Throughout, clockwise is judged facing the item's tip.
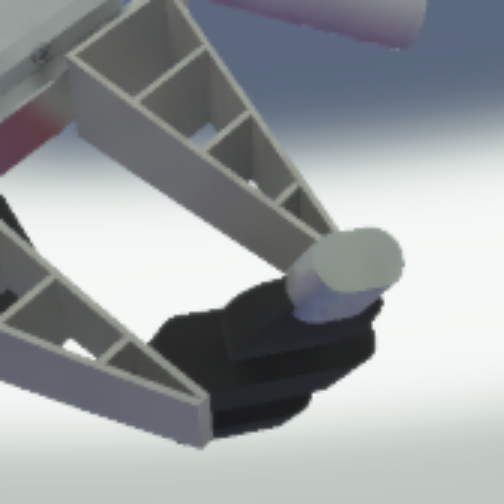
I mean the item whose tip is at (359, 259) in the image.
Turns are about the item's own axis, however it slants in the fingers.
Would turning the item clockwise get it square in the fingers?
no
